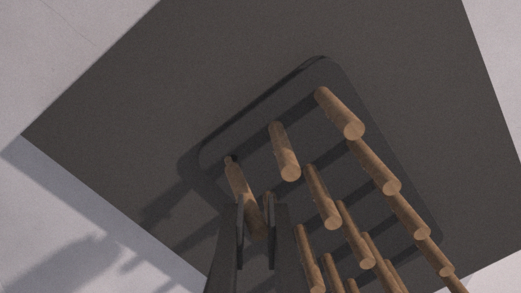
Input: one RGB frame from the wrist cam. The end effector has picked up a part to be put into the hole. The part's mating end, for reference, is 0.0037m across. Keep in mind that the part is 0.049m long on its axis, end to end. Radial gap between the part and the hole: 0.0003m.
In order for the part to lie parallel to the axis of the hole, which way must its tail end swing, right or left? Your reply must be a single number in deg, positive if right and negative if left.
-14
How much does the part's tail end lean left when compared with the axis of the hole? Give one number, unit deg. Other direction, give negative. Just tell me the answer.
-14
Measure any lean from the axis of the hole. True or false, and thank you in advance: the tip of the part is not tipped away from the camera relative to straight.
True
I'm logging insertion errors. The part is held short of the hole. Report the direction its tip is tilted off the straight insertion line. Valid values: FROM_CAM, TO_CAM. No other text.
TO_CAM
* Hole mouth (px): (233, 158)
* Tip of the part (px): (227, 159)
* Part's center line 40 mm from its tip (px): (252, 216)
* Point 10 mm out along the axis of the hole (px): (233, 168)
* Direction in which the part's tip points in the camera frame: [-0.31, -0.55, 0.77]
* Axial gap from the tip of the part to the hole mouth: 0.1 cm
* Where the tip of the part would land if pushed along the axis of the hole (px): (227, 158)
